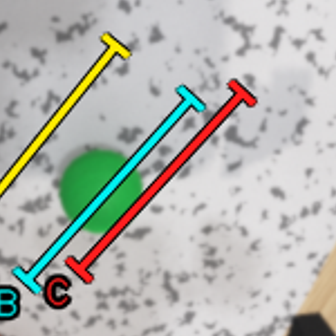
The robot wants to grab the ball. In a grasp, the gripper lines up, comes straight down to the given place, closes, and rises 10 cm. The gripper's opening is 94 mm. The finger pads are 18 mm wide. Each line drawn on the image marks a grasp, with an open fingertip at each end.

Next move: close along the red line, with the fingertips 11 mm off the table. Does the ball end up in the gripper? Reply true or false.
false
